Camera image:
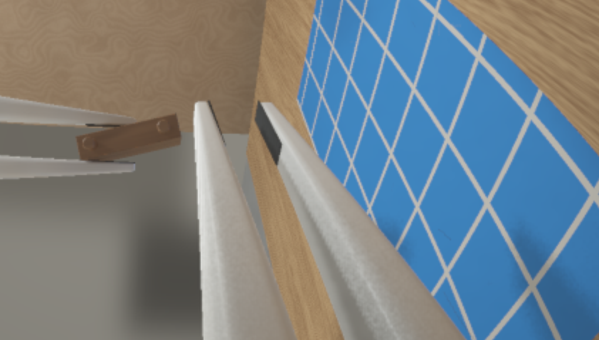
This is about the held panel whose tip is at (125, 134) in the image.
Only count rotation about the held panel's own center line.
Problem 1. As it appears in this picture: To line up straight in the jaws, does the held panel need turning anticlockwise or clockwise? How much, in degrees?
15 degrees clockwise
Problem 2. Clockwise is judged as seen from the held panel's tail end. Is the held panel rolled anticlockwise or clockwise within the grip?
Clockwise
